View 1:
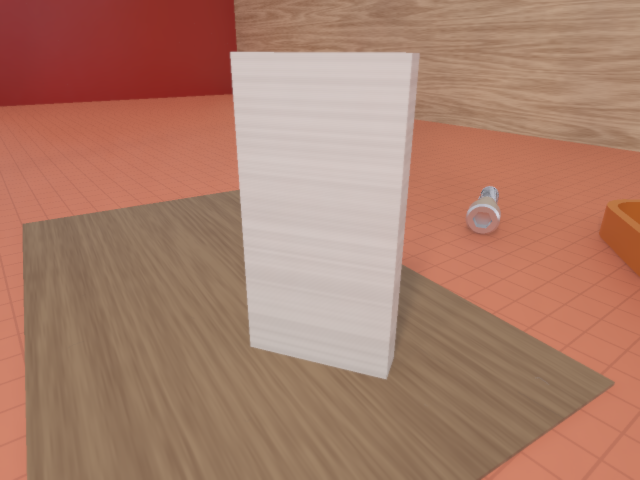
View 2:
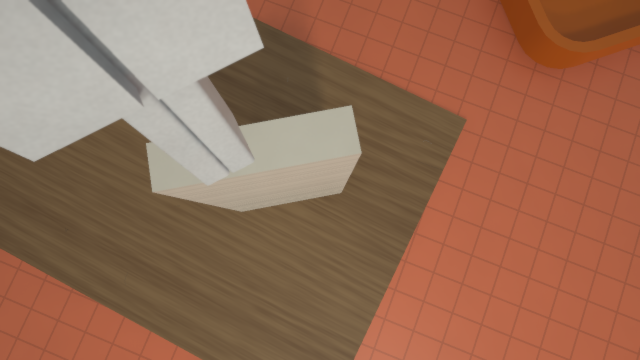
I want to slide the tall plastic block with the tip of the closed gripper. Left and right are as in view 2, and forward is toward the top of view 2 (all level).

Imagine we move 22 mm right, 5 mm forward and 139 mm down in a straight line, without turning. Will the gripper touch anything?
Yes
